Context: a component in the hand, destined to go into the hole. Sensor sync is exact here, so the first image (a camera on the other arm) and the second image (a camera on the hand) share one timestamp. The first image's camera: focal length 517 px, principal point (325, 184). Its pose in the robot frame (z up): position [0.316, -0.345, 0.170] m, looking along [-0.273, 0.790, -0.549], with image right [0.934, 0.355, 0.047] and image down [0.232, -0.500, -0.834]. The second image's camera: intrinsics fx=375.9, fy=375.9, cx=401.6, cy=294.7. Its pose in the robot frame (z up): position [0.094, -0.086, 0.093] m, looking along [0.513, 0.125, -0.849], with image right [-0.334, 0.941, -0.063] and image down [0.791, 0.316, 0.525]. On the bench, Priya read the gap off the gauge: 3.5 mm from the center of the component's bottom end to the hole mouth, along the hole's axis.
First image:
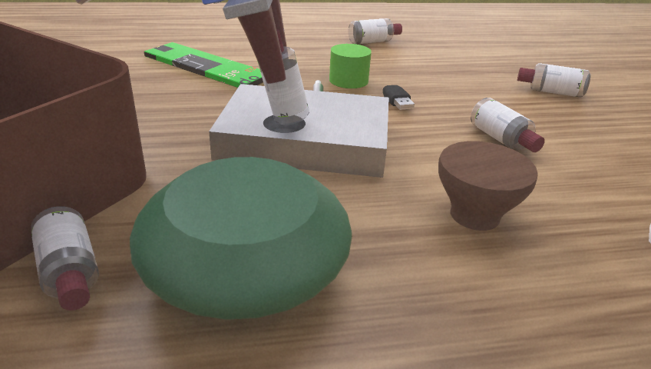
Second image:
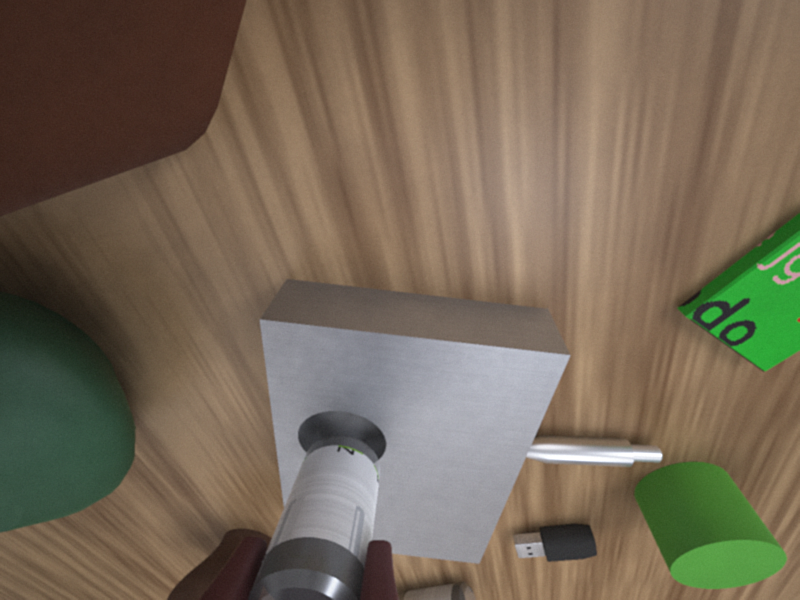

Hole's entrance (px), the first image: (284, 123)
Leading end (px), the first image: (292, 118)
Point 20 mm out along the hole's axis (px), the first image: (284, 93)
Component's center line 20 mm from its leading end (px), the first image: (284, 88)
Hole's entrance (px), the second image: (342, 441)
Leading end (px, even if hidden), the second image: (343, 462)
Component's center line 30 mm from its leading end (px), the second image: (318, 557)
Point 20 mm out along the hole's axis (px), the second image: (326, 508)
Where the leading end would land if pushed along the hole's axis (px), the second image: (345, 452)
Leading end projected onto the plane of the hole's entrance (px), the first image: (292, 123)
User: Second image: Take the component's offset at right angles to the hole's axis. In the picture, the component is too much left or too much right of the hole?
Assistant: Too much right
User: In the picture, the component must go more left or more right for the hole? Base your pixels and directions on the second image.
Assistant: More left
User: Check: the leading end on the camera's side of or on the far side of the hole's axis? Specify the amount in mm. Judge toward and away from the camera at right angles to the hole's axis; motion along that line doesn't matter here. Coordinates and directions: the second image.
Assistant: Far side, 5.0 mm
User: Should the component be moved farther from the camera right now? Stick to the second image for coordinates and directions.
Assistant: No
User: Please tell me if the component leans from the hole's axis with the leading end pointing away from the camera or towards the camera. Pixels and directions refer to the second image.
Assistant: Away
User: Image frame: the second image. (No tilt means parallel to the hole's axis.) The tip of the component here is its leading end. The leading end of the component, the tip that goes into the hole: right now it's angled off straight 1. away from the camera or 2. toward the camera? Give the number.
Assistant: 1
